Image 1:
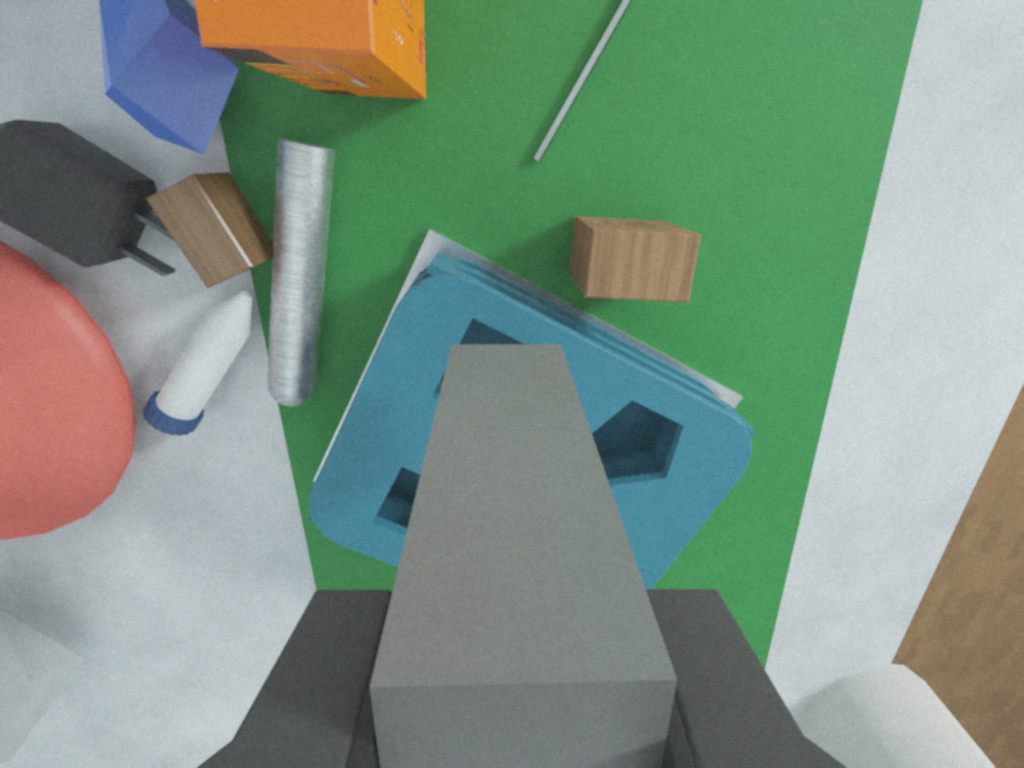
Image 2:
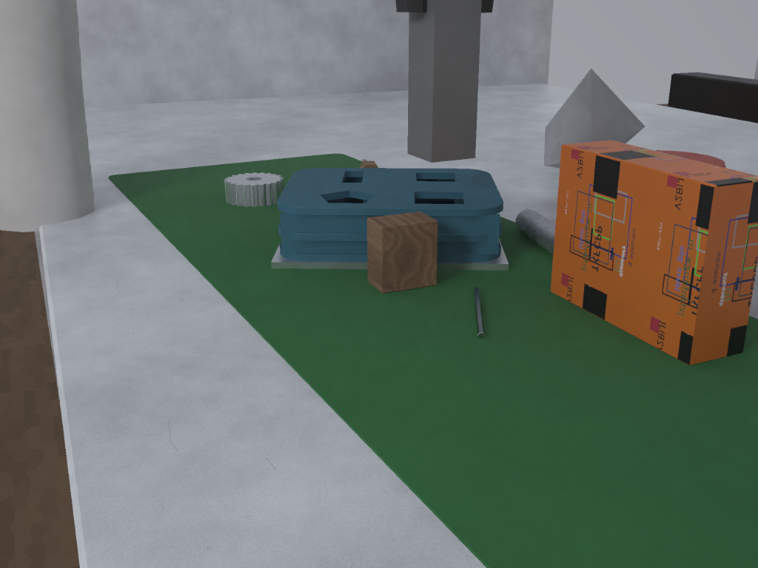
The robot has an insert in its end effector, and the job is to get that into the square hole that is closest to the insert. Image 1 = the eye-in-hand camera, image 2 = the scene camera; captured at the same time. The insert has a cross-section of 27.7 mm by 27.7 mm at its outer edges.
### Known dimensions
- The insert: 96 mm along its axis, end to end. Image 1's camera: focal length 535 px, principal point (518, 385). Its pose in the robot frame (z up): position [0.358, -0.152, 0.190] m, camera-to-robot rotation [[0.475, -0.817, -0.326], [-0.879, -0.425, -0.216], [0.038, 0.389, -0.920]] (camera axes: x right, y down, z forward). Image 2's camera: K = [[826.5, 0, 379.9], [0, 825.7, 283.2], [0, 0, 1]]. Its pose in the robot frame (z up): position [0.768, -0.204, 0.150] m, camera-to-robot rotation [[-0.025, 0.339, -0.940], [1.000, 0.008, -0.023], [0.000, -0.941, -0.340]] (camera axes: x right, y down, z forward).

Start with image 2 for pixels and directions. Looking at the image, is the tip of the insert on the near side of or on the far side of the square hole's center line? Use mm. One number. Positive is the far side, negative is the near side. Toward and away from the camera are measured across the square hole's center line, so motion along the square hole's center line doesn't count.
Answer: -7.0
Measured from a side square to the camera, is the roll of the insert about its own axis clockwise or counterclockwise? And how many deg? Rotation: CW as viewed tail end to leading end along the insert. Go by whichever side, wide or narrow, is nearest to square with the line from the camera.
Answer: 30.4 degrees counterclockwise
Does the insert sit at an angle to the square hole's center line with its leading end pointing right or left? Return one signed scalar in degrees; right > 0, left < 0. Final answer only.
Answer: 0.0
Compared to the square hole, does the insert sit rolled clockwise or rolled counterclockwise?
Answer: Counterclockwise
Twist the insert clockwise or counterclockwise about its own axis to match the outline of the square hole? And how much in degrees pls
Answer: 27.6 degrees clockwise
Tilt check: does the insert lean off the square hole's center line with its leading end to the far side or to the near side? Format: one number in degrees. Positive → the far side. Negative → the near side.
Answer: 0.0
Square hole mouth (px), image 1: (493, 379)
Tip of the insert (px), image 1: (506, 394)
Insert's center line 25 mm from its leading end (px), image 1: (508, 440)
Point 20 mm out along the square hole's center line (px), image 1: (493, 406)
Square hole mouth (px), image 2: (439, 197)
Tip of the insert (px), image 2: (441, 155)
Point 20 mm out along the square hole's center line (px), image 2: (440, 163)
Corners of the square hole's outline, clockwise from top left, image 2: (413, 191), (463, 191), (466, 204), (414, 203)
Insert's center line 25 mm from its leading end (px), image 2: (442, 110)
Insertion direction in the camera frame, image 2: [0.00, 0.94, 0.34]
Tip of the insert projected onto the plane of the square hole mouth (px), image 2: (439, 200)
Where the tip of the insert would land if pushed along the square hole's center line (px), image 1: (504, 360)
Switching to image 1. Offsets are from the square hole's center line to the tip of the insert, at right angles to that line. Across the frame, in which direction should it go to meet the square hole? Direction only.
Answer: left
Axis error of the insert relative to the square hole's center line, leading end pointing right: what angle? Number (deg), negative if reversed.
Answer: 0.0
